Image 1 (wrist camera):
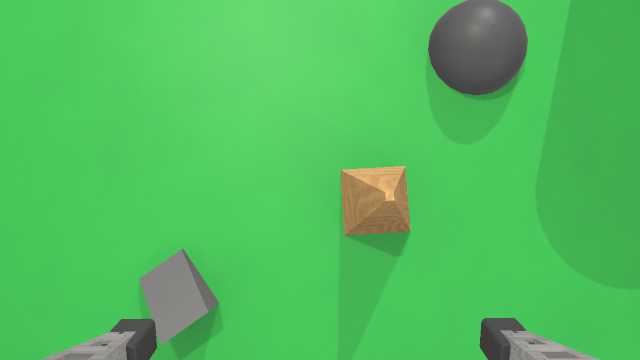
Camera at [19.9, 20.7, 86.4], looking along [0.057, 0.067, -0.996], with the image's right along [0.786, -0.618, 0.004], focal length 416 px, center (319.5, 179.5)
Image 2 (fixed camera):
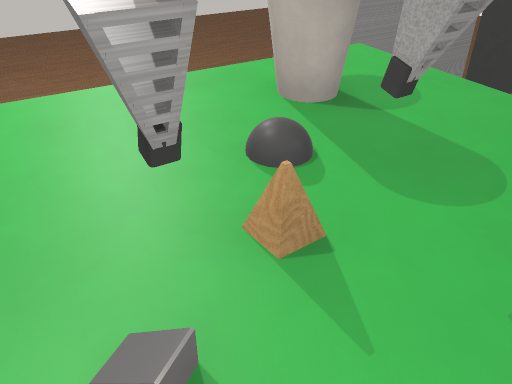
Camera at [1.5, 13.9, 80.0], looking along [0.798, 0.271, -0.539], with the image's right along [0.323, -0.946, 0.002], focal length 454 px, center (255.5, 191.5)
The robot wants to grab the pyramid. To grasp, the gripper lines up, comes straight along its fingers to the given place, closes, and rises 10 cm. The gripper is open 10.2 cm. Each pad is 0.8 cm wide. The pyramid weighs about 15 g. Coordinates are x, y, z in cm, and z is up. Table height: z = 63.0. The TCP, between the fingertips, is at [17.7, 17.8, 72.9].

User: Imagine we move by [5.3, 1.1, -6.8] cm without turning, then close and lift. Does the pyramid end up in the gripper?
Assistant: Yes.

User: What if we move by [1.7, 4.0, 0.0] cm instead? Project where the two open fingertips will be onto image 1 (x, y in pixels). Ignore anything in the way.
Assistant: [124, 200] and [439, 200]
